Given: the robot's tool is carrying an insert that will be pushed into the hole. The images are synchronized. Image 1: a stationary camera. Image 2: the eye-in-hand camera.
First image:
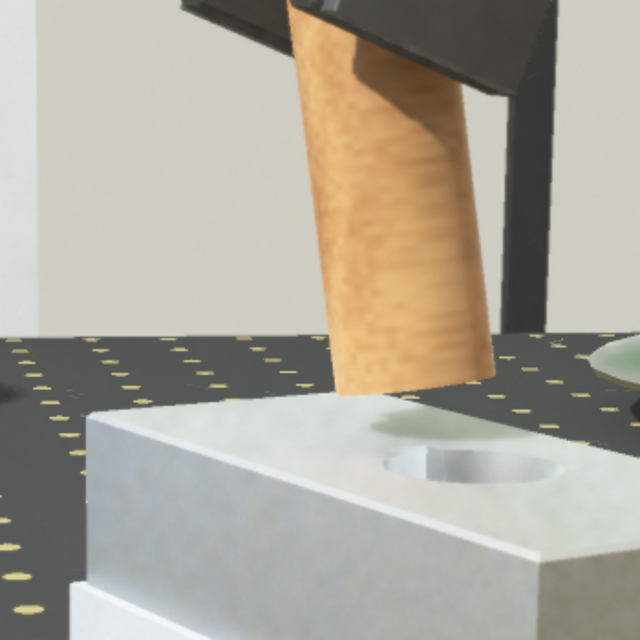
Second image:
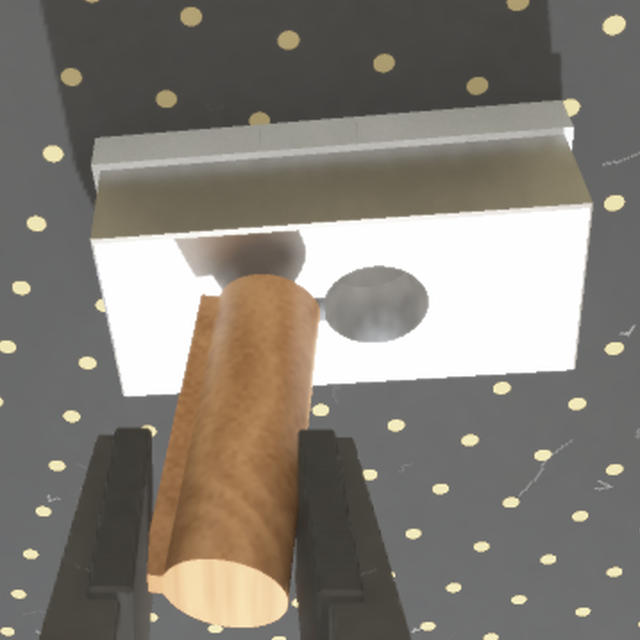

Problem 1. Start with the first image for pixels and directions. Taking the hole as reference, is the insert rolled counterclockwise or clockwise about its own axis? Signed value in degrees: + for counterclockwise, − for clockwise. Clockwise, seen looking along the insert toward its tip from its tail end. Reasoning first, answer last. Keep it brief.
Across its tip, its midline runs from (346, 395) to (483, 373)
Matched to the hole, that would run from (350, 395) to (479, 373)
So it's rolled about 6° clockwise
Answer: -6

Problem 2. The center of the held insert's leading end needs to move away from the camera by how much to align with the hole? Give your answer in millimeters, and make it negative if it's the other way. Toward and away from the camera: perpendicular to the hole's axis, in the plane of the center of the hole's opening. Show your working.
The first image: tip at (415, 384), hole at (473, 466)
The second image: tip at (268, 310), hole at (375, 305)
Let g be the gap along the axis, d the offset away from the first image's camera, and s the offset to the right in the first image
s ≈ -6.4 mm
In the first image it looks 8.9 mm out along the axis: 0.98 g + 0.18 d = 8.9
In the second image it looks -18.3 mm across the axis (right is positive): -0.75 d + 0.66 s = -18.3
Solving: g = 5.6 mm, d = 18.8 mm
Answer: -18.8

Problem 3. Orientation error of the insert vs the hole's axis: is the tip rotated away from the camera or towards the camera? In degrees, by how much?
Towards, 5 degrees

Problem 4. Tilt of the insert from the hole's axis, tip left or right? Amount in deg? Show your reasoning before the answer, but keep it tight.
Tip at (415, 384)
30 mm back along its center line: (383, 113)
If it were straight, that would be at (423, 111)
The difference has a component of 40.5 px left
At about 9.14 px/mm, that's 40.5 / 9.14 = 4.4 mm
Its tail end leans asin(4.4 / 30) = 8° that way, so its tip points right
Answer: Right, 8 degrees
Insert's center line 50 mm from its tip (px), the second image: (227, 574)
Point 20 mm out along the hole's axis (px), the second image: (388, 389)
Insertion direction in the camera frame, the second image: [0.03, -0.59, 0.81]
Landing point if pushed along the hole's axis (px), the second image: (267, 288)
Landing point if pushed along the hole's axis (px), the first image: (414, 433)

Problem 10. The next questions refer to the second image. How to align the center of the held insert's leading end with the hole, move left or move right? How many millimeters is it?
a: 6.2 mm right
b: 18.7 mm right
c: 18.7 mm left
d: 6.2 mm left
b

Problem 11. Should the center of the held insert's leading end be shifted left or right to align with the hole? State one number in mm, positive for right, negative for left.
18.7
